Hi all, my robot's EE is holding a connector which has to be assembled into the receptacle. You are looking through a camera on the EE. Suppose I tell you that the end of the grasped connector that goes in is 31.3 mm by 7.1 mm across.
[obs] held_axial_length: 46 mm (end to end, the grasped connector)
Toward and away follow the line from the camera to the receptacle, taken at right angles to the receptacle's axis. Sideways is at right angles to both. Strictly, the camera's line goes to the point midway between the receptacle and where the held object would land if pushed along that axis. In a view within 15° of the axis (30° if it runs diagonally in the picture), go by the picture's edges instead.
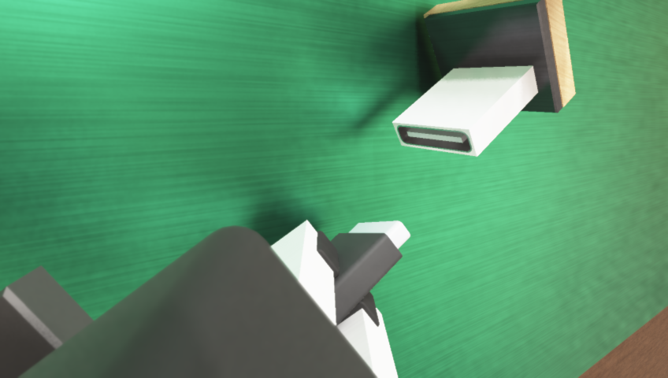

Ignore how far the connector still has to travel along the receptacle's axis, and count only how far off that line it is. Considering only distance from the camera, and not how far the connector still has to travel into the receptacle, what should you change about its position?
Move it closer to the camera

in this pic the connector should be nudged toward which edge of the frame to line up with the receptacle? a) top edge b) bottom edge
a

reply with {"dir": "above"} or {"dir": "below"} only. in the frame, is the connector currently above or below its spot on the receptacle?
{"dir": "below"}

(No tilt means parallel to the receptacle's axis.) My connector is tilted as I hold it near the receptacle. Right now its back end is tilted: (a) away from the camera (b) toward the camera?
a

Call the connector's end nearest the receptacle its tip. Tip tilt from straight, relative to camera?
1.7° toward the camera.

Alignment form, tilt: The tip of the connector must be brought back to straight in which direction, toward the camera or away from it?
The tip must be brought back 1.7° away from the camera.

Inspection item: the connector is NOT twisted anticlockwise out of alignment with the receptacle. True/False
False

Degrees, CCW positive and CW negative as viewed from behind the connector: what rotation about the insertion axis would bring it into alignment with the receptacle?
-21.5°

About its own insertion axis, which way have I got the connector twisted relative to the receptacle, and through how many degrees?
Counterclockwise, through 21.5 degrees.
